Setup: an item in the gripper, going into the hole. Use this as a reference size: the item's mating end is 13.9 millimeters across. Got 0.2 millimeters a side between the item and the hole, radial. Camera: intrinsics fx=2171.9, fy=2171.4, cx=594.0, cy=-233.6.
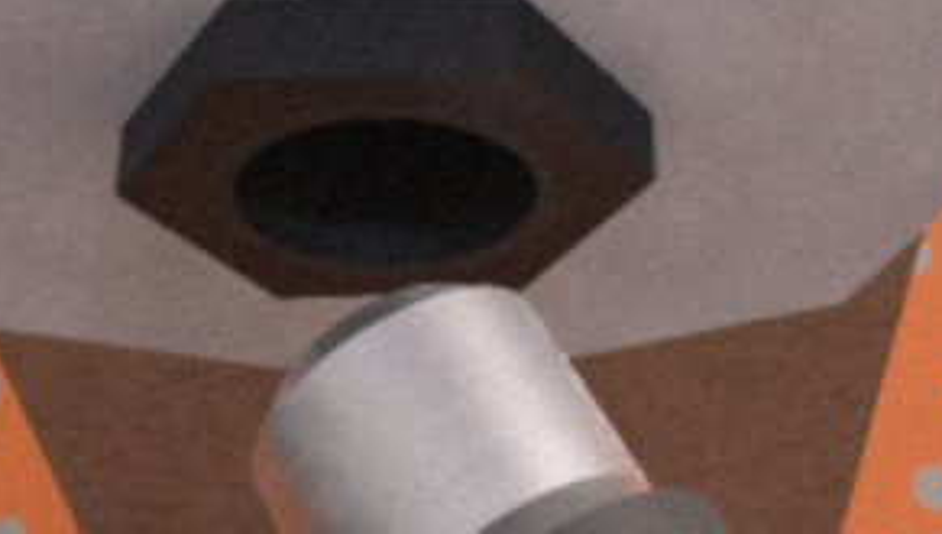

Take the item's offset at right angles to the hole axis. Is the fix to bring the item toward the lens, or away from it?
Away from the lens, 1.2 mm.
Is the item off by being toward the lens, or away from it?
Toward the lens, 1.2 mm.
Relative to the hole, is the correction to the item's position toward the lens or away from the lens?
Away from the lens
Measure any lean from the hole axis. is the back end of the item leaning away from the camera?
no
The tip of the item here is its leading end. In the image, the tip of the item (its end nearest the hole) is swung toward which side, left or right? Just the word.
left
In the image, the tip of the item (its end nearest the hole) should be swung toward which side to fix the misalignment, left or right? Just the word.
right
